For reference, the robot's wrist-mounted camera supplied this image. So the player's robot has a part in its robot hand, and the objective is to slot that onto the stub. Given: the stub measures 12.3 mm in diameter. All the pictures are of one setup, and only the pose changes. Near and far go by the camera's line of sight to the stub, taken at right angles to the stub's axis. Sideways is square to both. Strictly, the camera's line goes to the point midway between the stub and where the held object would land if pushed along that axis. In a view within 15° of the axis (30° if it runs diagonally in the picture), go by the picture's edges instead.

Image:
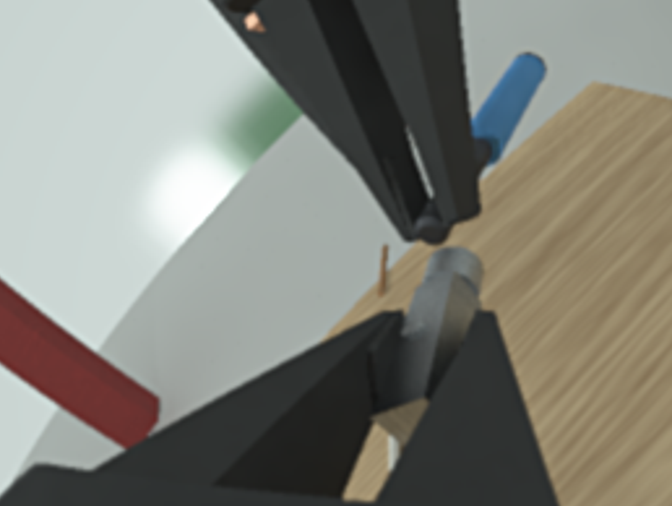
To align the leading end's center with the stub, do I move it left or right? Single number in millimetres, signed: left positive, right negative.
+13
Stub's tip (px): (429, 235)

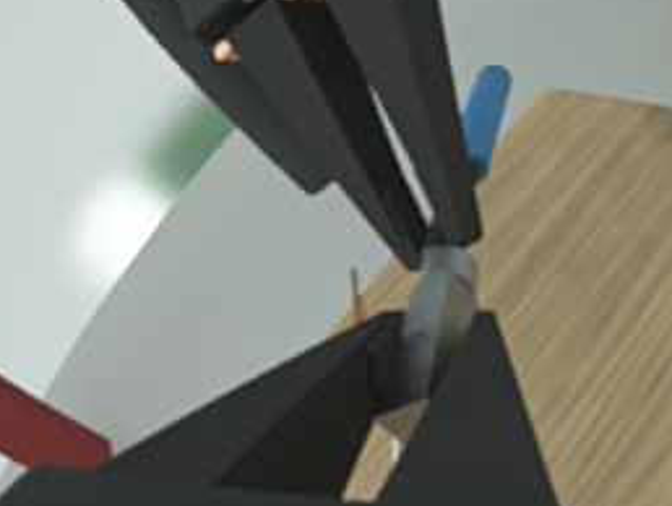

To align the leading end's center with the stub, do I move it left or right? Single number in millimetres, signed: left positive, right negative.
+5

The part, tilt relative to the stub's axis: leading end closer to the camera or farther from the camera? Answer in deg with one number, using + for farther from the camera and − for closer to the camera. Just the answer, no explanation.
+1
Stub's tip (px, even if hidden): (436, 263)

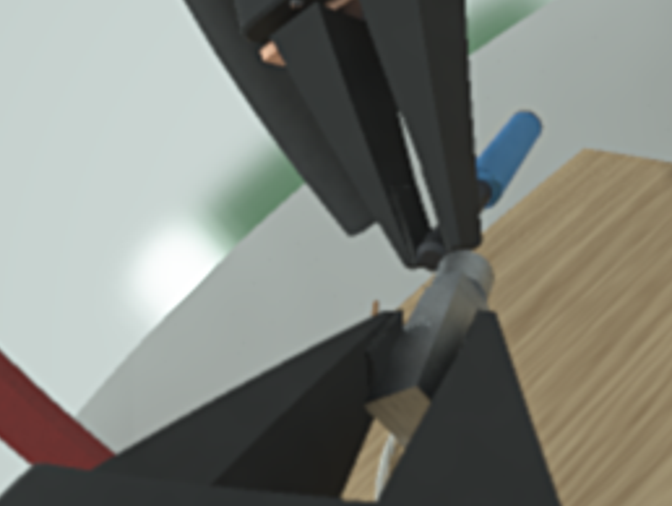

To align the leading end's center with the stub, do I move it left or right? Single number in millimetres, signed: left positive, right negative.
+13

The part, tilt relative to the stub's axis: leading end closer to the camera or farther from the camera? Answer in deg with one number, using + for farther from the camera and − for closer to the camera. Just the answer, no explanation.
-3
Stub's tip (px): (431, 260)

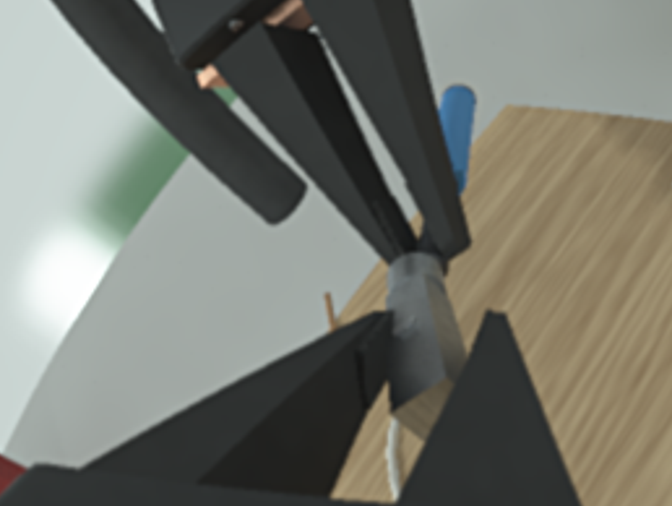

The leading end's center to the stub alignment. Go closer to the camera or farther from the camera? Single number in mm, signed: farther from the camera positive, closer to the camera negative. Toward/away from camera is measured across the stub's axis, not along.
+2

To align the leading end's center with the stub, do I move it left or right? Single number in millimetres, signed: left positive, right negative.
-5

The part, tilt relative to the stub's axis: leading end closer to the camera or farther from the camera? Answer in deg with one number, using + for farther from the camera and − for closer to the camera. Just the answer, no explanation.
+6
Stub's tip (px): (430, 271)

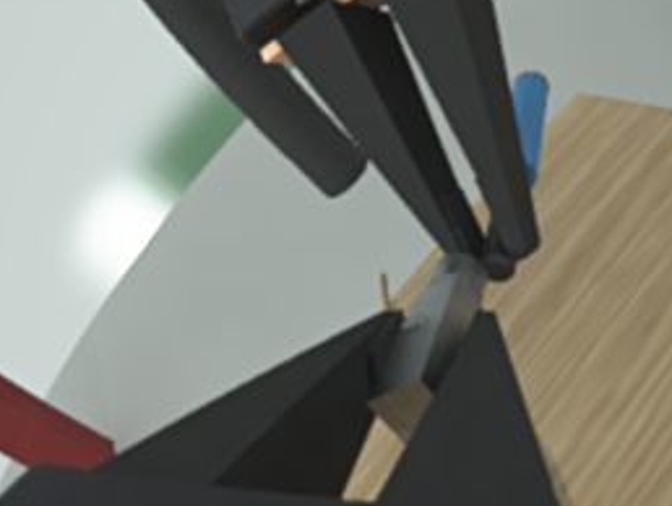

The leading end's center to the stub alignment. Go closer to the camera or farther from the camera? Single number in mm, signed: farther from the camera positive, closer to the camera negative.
-4

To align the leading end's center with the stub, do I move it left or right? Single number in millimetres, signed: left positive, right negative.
-12

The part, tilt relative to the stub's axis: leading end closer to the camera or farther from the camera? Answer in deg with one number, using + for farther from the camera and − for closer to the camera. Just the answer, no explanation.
+6
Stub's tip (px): (496, 272)

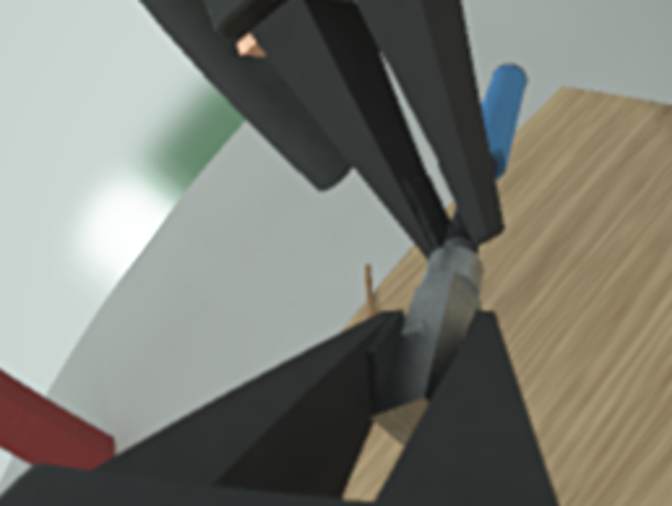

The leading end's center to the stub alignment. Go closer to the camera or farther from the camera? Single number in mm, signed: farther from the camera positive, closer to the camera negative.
0

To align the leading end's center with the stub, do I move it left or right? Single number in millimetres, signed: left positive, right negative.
0

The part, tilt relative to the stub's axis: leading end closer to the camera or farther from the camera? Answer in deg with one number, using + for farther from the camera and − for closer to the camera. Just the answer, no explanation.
0
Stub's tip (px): (459, 255)

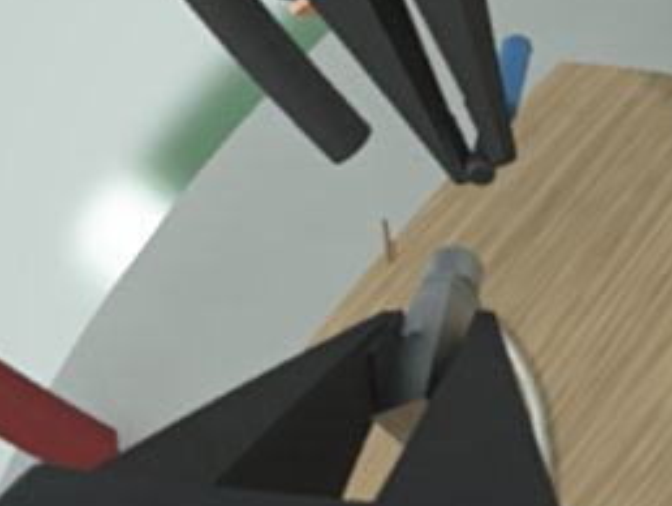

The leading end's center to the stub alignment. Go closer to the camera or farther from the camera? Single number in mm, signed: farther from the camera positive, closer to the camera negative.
0

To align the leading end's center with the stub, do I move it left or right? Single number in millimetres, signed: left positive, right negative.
0

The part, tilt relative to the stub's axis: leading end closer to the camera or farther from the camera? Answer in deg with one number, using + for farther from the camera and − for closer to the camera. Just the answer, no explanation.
0
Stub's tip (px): (479, 175)

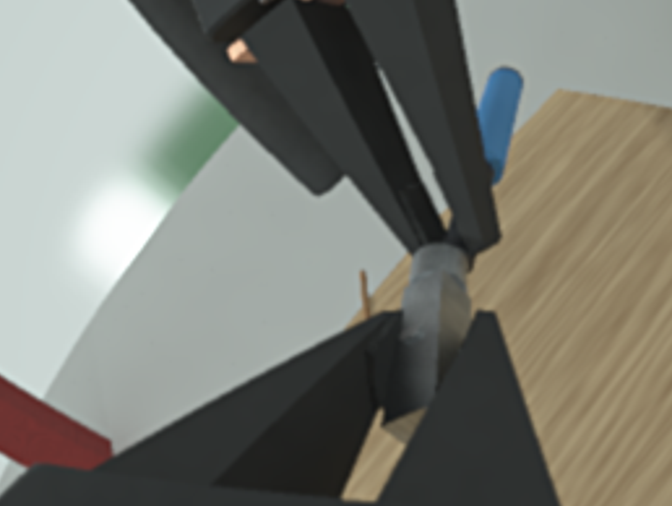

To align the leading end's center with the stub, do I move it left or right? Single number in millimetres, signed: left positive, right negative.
-5

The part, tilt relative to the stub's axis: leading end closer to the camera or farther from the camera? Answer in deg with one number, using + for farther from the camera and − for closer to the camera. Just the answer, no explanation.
-1
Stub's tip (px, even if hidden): (455, 266)
